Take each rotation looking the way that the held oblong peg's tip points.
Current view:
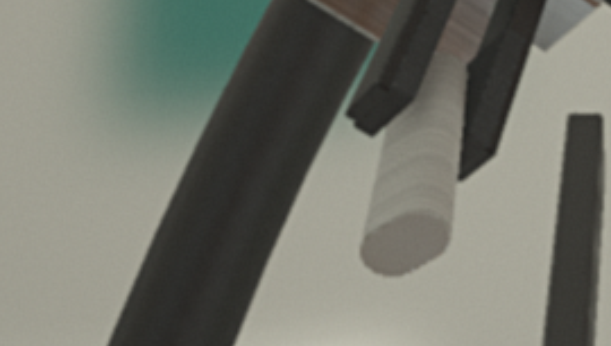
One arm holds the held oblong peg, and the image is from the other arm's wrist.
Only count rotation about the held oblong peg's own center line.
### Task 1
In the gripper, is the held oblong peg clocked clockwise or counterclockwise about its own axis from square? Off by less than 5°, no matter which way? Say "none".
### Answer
Counterclockwise

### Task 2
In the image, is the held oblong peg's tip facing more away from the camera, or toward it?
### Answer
Toward
